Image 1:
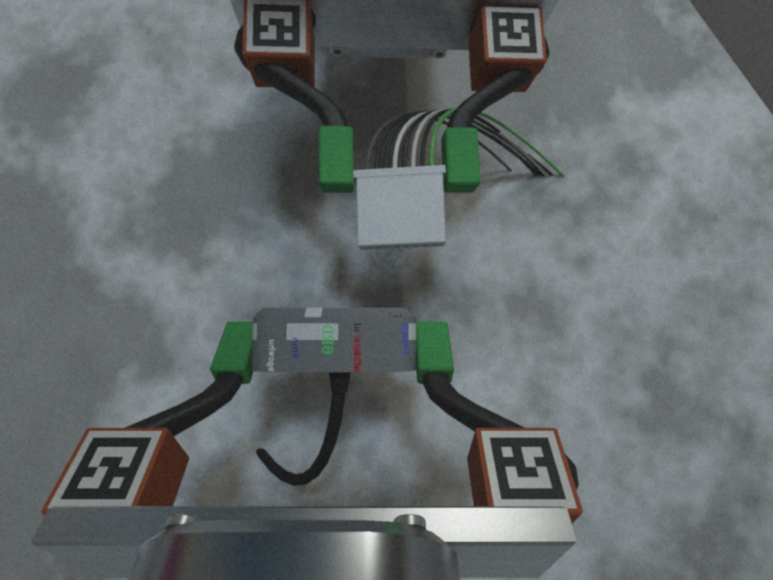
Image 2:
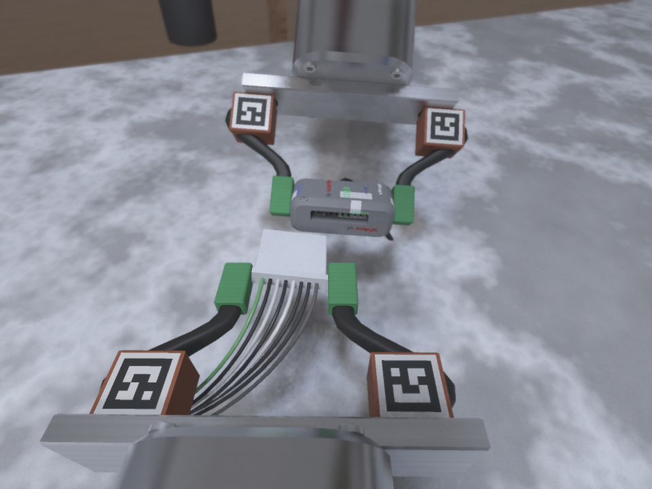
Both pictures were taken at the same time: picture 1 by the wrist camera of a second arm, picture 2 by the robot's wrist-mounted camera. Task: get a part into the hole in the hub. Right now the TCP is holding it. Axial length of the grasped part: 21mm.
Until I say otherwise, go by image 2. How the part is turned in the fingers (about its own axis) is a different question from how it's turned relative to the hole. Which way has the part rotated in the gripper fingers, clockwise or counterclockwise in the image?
Clockwise

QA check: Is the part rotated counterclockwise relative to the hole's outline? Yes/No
No

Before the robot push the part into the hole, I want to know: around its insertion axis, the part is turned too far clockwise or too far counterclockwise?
Too far clockwise

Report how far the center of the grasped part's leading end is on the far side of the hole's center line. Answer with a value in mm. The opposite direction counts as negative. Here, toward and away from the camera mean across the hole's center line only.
-2.3

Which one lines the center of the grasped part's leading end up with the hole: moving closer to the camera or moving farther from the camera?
Farther

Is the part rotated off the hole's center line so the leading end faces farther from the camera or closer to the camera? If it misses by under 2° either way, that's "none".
Closer

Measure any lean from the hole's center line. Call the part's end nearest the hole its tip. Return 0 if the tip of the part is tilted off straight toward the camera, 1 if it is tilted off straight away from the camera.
0
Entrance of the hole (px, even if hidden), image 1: (340, 308)
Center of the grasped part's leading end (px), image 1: (401, 246)
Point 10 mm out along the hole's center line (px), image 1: (340, 271)
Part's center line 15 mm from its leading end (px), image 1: (399, 192)
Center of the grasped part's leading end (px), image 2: (294, 236)
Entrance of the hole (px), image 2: (339, 217)
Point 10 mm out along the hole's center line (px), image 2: (339, 234)
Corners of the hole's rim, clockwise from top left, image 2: (310, 210), (369, 214), (367, 225), (310, 221)
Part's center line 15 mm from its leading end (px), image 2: (291, 267)
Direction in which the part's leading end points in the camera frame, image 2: [0.01, -0.71, 0.70]
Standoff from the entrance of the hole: 16.4 mm
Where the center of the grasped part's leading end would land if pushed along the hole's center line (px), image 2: (299, 209)
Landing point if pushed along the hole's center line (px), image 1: (401, 308)
